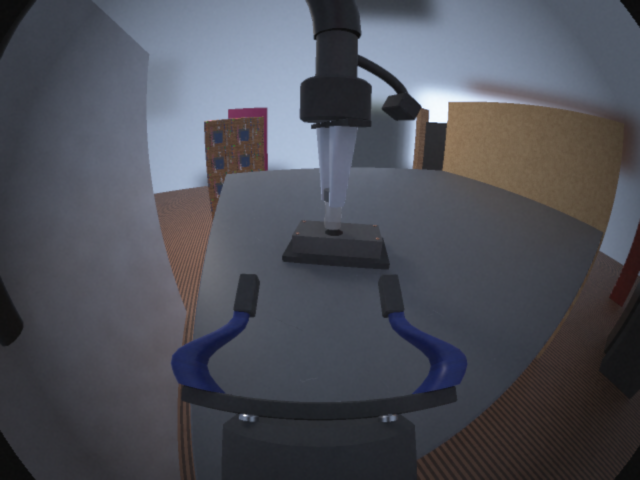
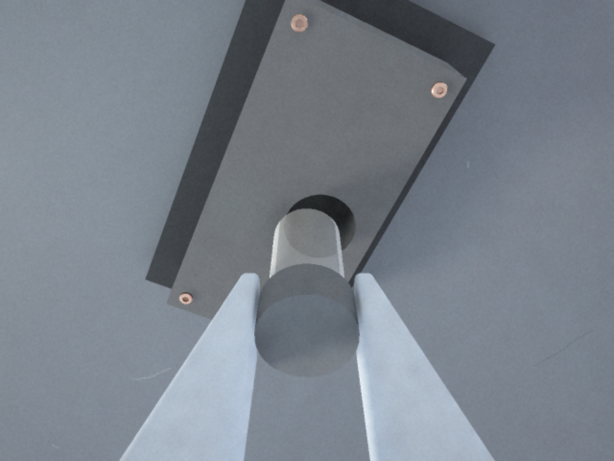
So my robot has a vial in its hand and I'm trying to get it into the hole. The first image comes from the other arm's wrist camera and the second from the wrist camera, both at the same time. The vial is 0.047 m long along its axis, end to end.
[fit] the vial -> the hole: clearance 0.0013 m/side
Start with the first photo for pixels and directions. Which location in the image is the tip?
(332, 227)
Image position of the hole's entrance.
(333, 232)
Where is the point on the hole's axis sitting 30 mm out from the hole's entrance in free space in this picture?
(334, 208)
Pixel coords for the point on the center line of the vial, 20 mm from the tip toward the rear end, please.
(333, 211)
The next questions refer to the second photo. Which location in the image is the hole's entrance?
(319, 227)
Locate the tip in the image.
(306, 236)
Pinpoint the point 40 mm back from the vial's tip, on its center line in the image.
(306, 318)
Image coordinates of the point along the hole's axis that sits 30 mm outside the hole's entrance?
(322, 281)
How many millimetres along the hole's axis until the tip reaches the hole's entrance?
5.0 mm
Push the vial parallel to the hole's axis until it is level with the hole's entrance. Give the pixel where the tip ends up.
(306, 228)
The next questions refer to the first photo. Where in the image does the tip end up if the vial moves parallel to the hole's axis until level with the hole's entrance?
(332, 231)
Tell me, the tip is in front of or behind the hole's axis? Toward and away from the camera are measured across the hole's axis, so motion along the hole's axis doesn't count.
Behind
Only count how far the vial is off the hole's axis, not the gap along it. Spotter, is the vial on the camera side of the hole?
No
